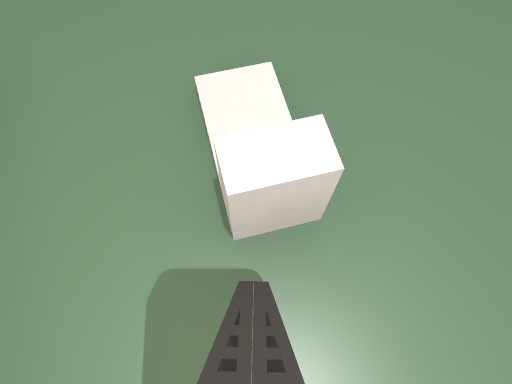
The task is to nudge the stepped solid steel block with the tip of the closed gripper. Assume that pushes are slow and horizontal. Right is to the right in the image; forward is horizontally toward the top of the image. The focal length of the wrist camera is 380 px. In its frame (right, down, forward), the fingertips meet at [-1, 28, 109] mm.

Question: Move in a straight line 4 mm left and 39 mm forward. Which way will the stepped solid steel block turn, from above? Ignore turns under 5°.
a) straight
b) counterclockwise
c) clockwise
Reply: c

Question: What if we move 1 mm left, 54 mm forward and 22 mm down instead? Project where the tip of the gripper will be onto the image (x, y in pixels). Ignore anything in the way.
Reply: [251, 161]
